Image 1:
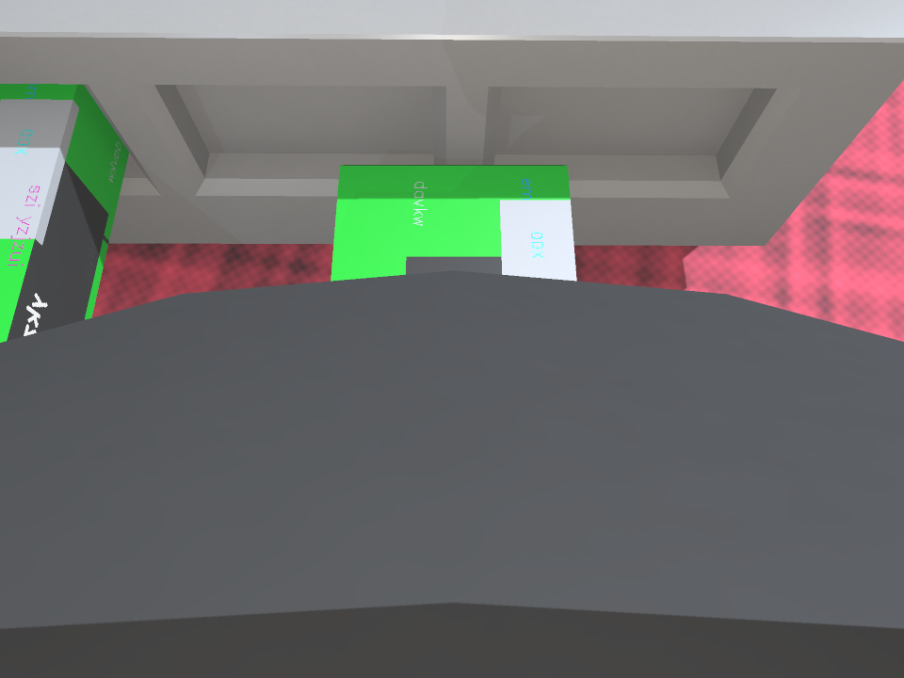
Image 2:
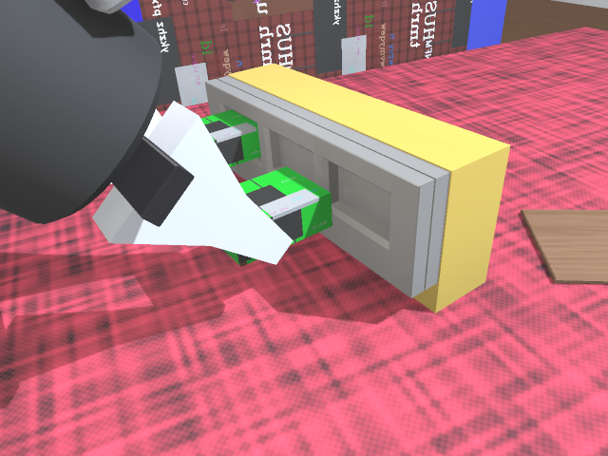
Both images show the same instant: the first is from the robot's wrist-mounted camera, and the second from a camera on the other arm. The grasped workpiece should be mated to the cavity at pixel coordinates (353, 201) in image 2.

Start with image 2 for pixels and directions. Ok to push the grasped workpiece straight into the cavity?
Not yet. Move the grasped workpiece 9.7 mm down in the image and 24.3 mm towards the camera. Then slide it straight in.
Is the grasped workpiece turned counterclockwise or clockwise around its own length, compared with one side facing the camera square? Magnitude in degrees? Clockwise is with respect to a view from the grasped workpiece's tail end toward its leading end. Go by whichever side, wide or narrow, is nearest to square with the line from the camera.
clockwise, 33.8°
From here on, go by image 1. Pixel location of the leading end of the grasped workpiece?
(453, 195)
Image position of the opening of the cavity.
(623, 148)
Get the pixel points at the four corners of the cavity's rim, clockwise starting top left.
(502, 97), (780, 99), (722, 191), (492, 190)
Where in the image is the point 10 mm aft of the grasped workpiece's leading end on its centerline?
(453, 251)
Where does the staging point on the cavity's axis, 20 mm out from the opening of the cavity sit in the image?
(636, 266)
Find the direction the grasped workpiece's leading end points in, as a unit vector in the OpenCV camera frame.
[0.00, -0.92, 0.39]
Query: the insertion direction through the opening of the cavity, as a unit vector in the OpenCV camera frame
[0.00, -0.92, 0.39]
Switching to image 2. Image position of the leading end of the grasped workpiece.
(309, 194)
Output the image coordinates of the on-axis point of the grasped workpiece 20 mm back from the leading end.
(271, 210)
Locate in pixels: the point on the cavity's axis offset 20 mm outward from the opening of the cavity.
(313, 218)
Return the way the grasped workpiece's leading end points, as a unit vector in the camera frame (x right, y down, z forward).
[0.82, -0.36, 0.45]
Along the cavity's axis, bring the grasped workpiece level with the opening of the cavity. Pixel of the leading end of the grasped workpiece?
(317, 191)
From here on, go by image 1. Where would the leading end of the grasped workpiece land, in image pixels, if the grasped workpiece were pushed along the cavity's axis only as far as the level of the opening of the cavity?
(453, 173)
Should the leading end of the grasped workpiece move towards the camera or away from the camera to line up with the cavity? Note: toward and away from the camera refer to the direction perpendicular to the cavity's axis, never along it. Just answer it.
towards
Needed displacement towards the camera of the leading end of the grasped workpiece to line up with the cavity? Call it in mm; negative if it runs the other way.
+2.3
